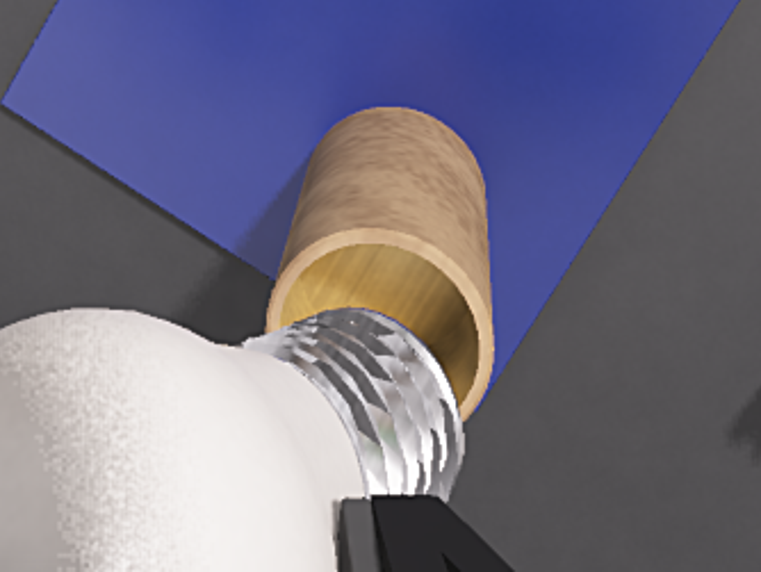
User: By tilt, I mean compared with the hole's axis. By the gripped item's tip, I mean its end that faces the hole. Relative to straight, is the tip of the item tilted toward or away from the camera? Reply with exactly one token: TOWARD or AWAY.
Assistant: AWAY

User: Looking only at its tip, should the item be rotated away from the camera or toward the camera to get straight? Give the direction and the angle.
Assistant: Toward the camera, 8°

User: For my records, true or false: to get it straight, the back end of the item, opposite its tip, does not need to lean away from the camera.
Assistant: False

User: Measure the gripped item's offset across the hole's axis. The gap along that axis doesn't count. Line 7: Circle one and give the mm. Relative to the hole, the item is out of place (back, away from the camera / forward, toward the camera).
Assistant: Forward, toward the camera, 4.4 mm

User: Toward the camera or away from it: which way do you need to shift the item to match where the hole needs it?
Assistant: Away

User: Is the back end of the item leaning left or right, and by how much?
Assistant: Left, 25°

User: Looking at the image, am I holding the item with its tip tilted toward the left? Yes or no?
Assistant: No
